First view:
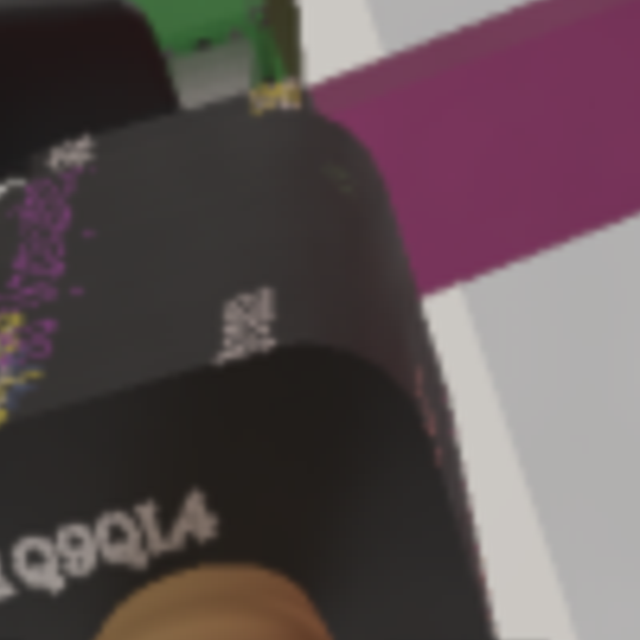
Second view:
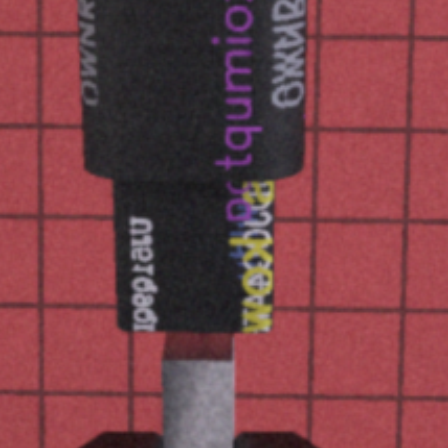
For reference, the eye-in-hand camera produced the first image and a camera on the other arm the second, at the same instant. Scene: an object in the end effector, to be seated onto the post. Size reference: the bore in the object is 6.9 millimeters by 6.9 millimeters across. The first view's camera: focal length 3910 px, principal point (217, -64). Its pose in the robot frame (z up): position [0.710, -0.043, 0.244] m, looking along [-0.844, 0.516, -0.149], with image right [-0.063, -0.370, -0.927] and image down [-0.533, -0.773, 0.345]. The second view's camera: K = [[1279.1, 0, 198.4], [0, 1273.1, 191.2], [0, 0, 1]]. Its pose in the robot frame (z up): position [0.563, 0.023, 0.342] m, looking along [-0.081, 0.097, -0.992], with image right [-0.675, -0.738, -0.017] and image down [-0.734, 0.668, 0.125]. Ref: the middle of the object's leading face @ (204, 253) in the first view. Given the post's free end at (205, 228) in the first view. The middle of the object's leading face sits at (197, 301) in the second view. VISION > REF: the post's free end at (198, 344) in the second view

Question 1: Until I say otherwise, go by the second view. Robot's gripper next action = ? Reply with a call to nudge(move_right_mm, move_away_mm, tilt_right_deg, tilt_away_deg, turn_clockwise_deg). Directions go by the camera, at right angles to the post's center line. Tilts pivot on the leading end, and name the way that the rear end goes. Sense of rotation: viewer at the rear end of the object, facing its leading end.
nudge(0.0, 0.0, 0, 0, 0)
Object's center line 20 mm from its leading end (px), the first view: (204, 381)
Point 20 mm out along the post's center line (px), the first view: (202, 351)
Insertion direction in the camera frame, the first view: [0.00, -0.20, 0.98]
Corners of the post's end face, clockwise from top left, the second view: (166, 329), (234, 330), (232, 361), (161, 360)
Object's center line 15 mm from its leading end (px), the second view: (196, 152)
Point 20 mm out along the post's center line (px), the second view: (197, 147)
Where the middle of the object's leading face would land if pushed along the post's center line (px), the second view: (198, 344)
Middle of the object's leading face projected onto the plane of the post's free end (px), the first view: (205, 228)
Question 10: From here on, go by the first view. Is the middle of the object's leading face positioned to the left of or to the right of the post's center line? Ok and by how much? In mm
0.0 mm
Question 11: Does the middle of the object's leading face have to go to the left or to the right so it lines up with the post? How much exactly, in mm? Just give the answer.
0.0 mm
